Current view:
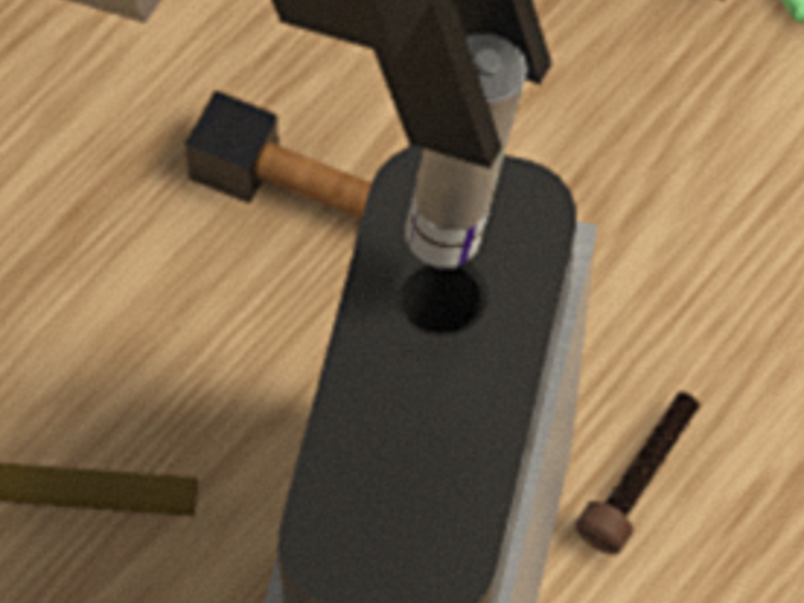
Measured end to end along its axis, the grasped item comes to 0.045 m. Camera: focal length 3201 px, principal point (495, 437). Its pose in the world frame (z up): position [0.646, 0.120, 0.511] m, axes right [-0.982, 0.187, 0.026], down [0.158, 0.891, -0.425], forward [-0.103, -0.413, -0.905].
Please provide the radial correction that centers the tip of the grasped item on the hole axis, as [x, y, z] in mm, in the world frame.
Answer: [0.3, 1.1, 0.0]
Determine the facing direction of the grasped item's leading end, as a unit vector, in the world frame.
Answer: [0.12, 0.00, -0.99]
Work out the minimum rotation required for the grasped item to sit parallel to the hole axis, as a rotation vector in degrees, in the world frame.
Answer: [0, 7, 0]
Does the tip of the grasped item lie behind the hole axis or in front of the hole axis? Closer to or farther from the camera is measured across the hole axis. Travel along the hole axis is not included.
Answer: behind
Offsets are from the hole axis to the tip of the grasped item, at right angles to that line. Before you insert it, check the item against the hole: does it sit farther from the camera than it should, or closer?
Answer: Farther
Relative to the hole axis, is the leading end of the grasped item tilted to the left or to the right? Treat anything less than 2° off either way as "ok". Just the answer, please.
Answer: left
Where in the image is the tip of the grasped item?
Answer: (442, 235)
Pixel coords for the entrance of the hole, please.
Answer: (440, 294)
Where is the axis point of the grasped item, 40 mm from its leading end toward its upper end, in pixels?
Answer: (482, 82)
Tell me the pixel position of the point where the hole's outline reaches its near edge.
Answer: (439, 330)
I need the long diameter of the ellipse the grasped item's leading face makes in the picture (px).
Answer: 72 px
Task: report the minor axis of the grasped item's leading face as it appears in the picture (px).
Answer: 61 px
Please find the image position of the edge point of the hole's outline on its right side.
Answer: (481, 295)
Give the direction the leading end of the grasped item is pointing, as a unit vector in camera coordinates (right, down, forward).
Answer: [-0.14, 0.44, 0.89]
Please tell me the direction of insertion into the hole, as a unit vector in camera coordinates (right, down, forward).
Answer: [-0.03, 0.42, 0.90]
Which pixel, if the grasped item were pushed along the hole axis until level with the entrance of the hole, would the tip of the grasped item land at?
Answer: (441, 287)
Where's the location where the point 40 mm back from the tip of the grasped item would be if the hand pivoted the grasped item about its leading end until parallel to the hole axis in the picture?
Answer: (445, 86)
